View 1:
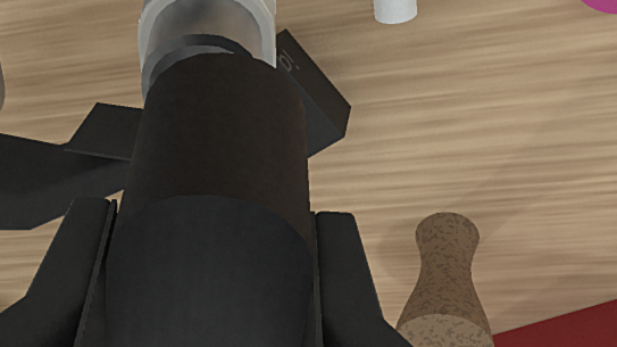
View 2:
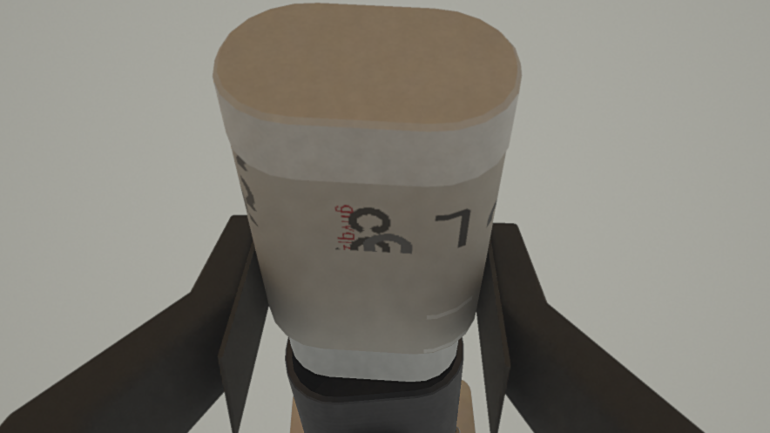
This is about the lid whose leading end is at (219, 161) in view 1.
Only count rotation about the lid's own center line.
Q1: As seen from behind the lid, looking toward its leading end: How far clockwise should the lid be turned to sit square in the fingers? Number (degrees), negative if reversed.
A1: -3
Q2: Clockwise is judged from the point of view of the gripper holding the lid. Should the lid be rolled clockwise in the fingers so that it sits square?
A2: No
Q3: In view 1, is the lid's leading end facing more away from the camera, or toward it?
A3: Away
